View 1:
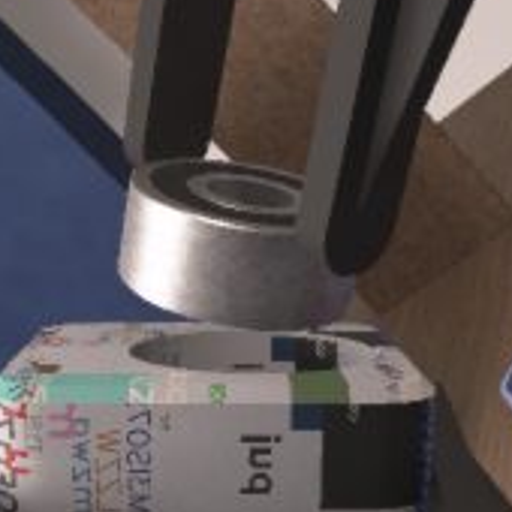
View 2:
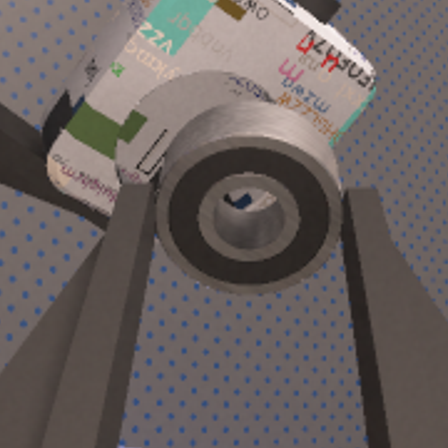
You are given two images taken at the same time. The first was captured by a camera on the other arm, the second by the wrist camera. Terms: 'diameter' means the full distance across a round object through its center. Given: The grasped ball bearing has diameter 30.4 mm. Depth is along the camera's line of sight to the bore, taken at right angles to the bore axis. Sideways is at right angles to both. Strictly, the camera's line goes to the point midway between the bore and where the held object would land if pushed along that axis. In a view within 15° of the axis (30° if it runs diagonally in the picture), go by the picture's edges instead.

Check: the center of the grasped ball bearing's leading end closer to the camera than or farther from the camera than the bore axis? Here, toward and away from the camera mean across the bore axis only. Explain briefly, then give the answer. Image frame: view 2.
View 2: leading end at [249, 182], bore at [202, 154]
View 1: leading end at [234, 281], bore at [253, 347]
Let g be the gap along the axis, d the offset away from view 2's camera, and s the offset to the right in view 2
s ≈ 4.9 mm
In view 2 it looks 7.9 mm out along the axis: 0.52 g + 0.85 d - 0.03 s = 7.9
In view 1 it looks 8.6 mm out along the axis: 0.98 g + 0.17 d + 0.07 s = 8.6
Solving: g = 7.6 mm, d = 4.8 mm
Answer: farther

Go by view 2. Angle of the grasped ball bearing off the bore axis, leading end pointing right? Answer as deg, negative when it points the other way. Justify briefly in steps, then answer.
Leading end at [249, 182]
10 mm back along its center line: [248, 212]
If it were straight, that would be at [266, 212]
The difference has a component of 15.6 px left
At about 6.19 px/mm, that's 15.6 / 6.19 = 2.5 mm
Its rear end leans asin(2.5 / 10) = 14° that way, so its leading end points right
Answer: 14

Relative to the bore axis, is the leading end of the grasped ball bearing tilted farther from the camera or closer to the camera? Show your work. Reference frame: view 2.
Leading end at [249, 182]
10 mm back along its center line: [248, 212]
If it were straight, that would be at [266, 212]
The difference has a component of 7.0 px closer to the camera
At about 4.98 px/mm, that's 7.0 / 4.98 = 1.4 mm
Its rear end leans asin(1.4 / 10) = 8° that way, so its leading end points farther from the camera
Answer: farther

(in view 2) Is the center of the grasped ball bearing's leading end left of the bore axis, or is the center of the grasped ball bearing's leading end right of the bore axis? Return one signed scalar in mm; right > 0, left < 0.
4.9
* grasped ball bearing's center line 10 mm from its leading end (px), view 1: [248, 209]
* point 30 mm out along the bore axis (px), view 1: [254, 106]
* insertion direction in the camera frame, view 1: [0.00, 0.97, 0.25]
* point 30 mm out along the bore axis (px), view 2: [250, 248]
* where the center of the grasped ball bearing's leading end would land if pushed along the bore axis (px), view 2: [237, 161]
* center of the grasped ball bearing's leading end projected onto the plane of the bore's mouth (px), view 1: [234, 338]

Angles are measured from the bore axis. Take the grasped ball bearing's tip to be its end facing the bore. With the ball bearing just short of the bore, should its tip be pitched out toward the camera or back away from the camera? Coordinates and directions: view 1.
Out toward the camera
